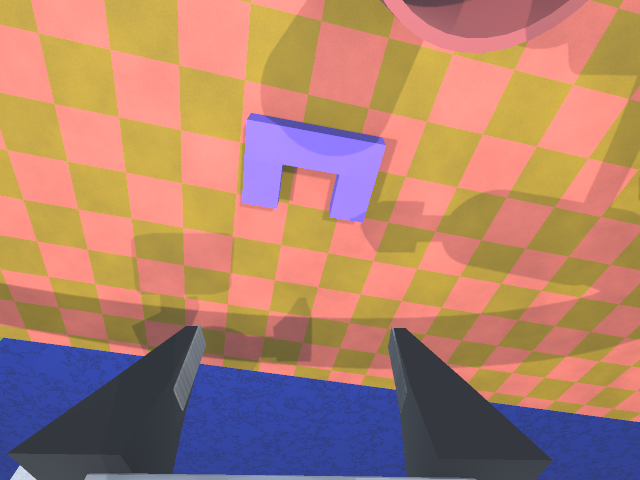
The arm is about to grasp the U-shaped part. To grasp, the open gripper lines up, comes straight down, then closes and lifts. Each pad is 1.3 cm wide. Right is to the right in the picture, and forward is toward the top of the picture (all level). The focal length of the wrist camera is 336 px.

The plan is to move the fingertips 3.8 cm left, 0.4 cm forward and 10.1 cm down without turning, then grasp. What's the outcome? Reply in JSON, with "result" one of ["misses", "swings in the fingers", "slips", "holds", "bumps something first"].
{"result": "misses"}

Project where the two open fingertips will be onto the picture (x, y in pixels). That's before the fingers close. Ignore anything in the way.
(190, 205) and (307, 206)

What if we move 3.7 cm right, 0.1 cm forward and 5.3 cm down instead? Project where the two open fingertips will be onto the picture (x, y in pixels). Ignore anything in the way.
(300, 254) and (442, 255)

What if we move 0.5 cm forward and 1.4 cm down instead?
(210, 300) and (385, 301)

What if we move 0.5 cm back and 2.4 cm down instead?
(220, 301) and (380, 303)

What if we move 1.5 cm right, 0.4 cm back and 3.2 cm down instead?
(254, 288) and (409, 289)

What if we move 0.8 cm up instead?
(197, 352) and (393, 354)

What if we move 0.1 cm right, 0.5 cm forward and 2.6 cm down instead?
(219, 282) and (383, 283)

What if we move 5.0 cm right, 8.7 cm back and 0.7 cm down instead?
(323, 425) and (456, 427)

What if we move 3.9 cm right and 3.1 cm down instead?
(302, 283) and (459, 285)
